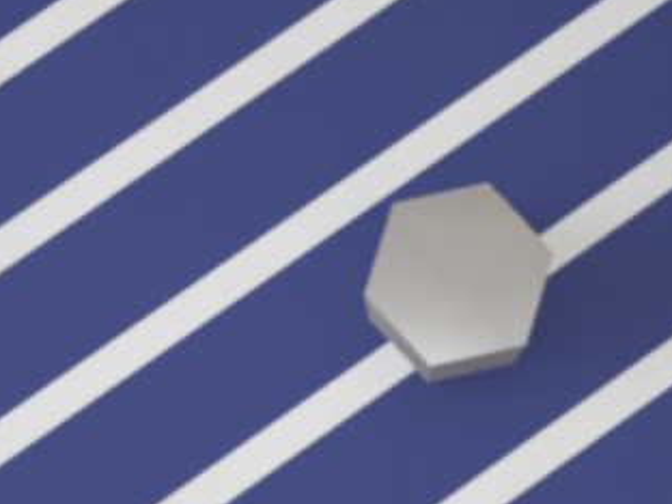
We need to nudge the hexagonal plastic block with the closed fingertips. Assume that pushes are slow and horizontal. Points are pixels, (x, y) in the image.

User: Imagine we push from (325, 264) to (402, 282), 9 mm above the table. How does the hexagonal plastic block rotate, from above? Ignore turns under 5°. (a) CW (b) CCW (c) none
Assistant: c
